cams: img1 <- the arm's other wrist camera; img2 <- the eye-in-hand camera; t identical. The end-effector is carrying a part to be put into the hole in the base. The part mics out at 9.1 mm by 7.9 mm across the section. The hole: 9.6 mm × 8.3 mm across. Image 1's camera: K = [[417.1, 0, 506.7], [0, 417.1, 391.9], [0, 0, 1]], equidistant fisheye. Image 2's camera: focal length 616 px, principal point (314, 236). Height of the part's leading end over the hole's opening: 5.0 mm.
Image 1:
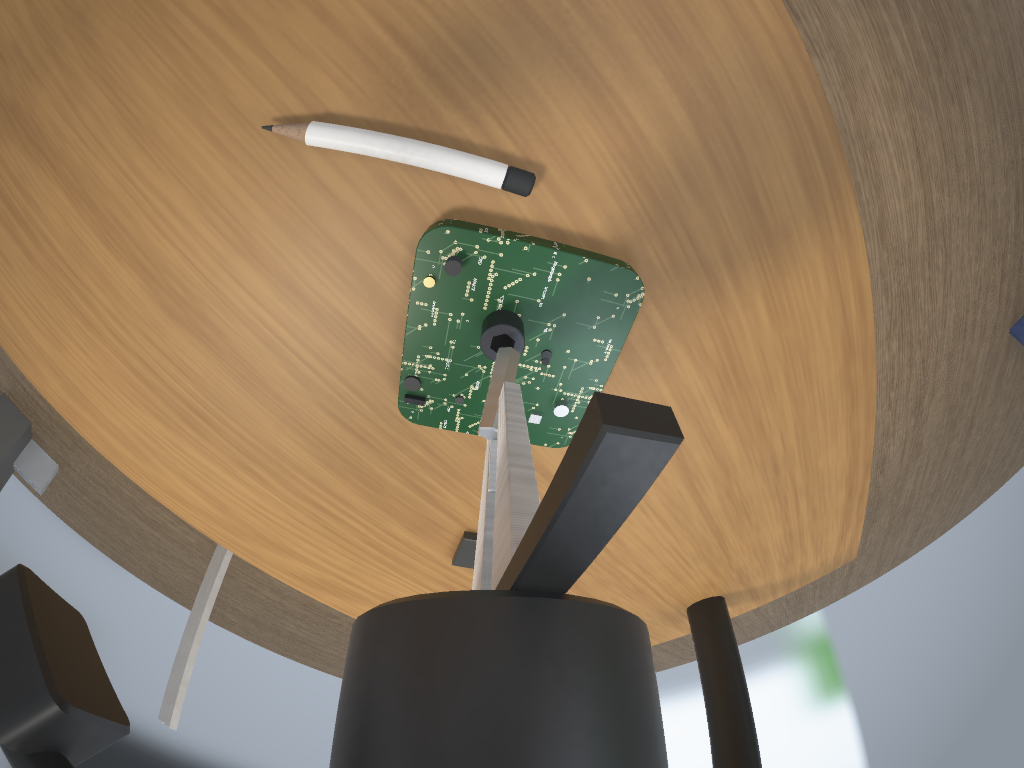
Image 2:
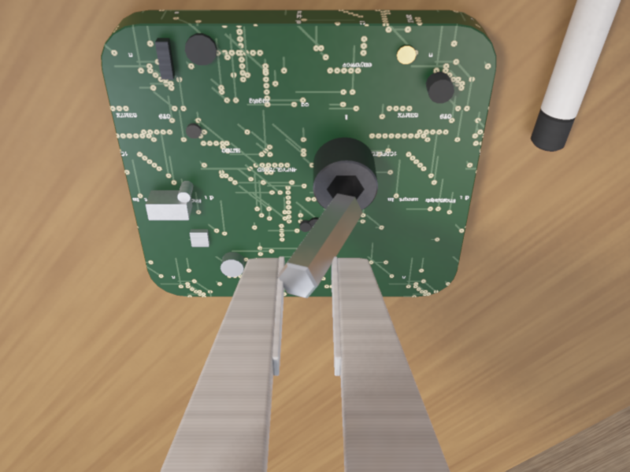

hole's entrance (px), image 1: (502, 344)
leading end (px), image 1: (508, 353)
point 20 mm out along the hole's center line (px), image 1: (502, 377)
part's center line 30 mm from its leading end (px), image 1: (491, 427)
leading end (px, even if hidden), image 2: (346, 208)
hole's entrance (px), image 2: (345, 189)
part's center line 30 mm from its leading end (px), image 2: (301, 274)
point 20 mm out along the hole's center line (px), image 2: (348, 239)
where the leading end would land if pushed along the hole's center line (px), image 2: (345, 196)
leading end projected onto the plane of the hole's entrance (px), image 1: (508, 345)

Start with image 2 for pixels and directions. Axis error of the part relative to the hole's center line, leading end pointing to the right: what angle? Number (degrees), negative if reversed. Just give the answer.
20.0

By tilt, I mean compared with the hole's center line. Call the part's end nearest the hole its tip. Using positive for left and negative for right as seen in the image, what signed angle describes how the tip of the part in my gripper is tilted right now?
-20.0°

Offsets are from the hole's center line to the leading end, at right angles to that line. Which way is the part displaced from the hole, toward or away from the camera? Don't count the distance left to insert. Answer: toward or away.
away

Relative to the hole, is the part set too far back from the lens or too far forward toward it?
Too far back from the lens, 2.2 mm.

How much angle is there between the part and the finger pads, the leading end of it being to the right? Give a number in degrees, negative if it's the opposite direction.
20.6

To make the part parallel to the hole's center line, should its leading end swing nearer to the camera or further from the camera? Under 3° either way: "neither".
nearer
